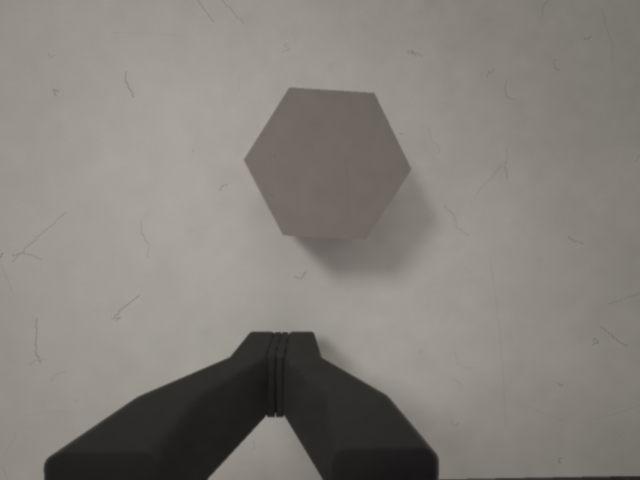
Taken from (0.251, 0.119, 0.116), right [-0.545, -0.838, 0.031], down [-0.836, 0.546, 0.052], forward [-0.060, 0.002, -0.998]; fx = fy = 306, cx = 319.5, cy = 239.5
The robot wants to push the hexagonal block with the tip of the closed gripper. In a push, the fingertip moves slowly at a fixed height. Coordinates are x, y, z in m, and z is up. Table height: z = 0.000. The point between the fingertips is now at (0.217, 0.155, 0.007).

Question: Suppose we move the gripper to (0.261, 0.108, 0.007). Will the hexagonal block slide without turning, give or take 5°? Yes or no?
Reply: Yes
